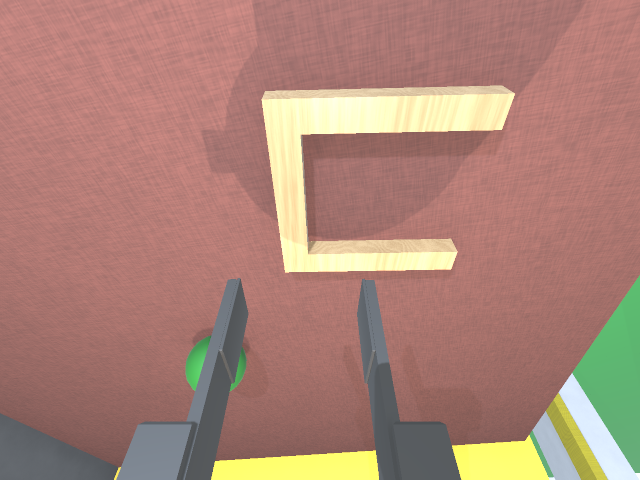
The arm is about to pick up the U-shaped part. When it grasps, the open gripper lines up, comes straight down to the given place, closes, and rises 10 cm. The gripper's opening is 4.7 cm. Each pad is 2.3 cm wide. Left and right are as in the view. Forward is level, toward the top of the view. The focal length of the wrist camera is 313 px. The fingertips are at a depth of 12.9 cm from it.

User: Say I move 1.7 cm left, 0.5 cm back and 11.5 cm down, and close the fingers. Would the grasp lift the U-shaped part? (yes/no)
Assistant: yes
